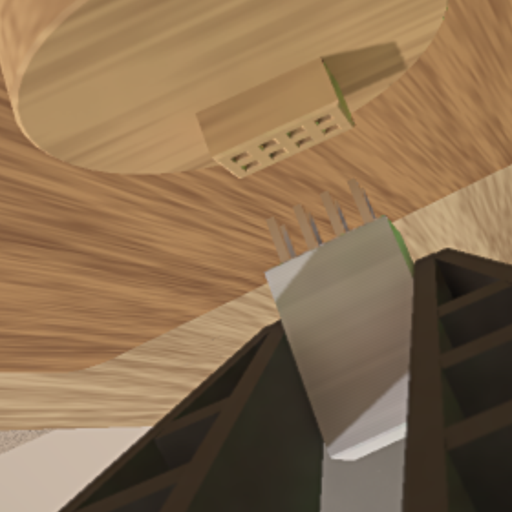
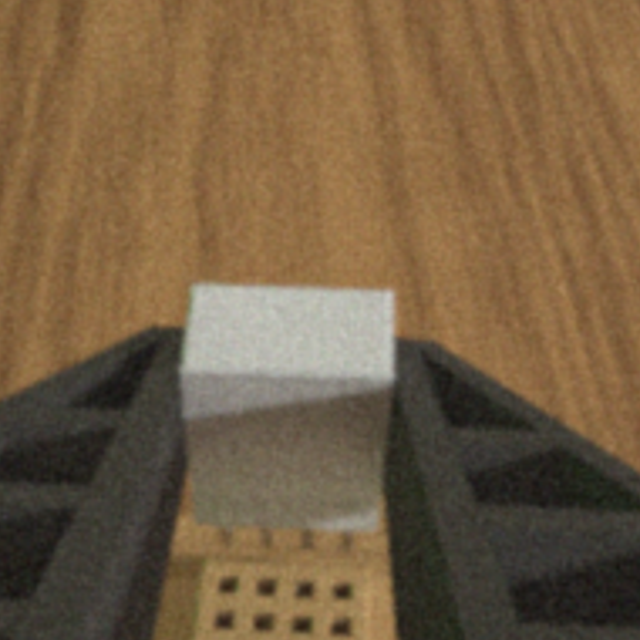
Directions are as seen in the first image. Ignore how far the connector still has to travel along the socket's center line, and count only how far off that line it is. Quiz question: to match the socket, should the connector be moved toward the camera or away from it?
Toward it
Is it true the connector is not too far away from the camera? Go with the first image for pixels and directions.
No
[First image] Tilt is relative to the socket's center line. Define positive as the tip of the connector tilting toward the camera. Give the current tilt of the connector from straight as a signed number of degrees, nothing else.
-5
